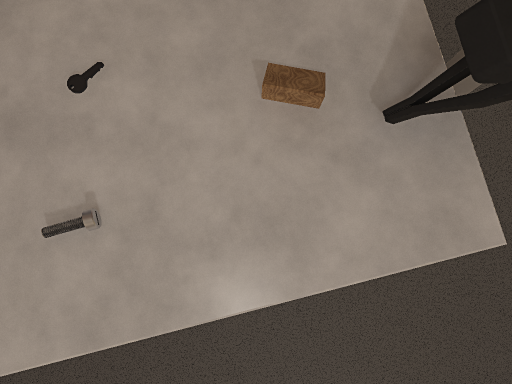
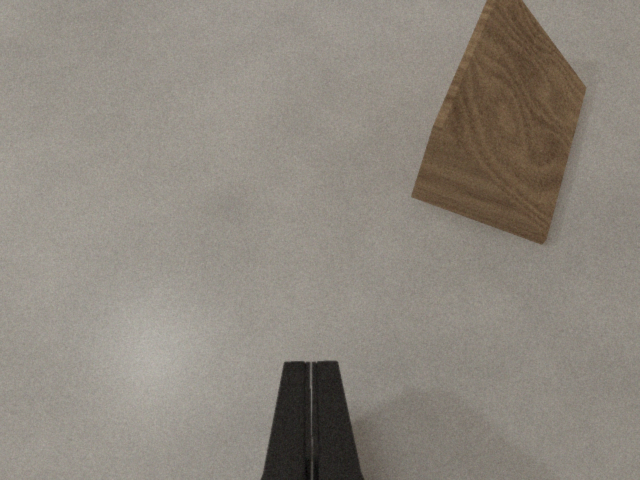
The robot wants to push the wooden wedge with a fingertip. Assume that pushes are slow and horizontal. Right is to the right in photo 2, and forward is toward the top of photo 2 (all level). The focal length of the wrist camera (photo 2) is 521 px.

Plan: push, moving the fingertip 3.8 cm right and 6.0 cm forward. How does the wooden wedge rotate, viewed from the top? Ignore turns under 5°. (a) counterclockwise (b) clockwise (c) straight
c
